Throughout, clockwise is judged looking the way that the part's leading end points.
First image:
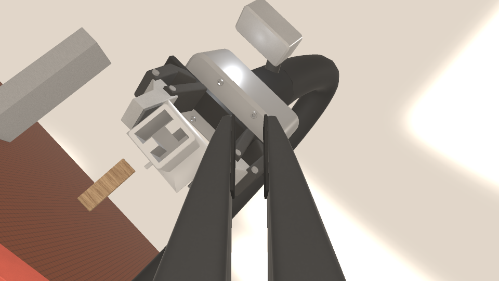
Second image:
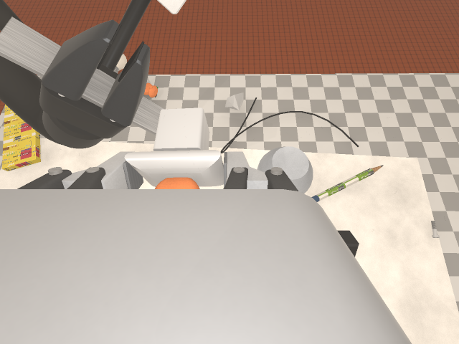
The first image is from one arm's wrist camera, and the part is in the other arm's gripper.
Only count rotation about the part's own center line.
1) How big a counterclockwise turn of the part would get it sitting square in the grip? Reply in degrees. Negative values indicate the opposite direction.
-4
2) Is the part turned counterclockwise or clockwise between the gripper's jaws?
Counterclockwise
